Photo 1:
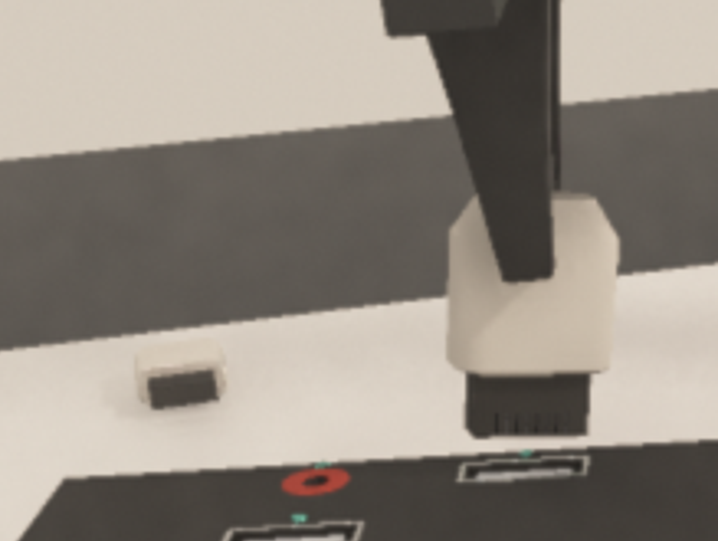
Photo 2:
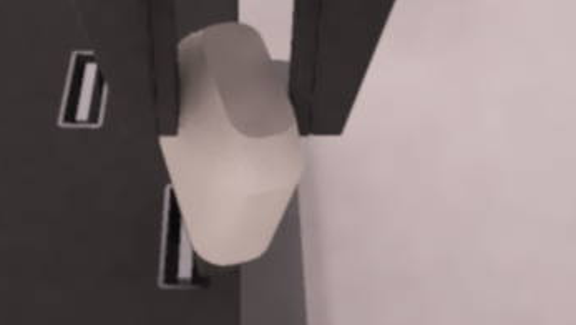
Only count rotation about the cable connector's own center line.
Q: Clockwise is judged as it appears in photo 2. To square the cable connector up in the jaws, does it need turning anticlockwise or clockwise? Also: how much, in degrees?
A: 18° clockwise
